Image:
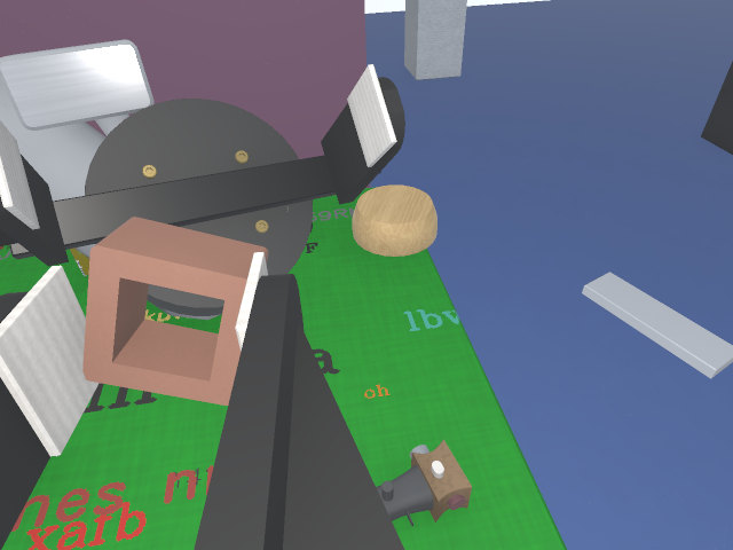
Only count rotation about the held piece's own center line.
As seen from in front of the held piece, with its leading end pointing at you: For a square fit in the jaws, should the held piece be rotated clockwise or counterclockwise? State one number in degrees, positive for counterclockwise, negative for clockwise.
-19
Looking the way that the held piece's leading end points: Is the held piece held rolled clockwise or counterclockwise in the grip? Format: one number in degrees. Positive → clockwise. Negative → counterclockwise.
+19
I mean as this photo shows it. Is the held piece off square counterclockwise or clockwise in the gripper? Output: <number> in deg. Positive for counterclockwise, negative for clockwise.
-19
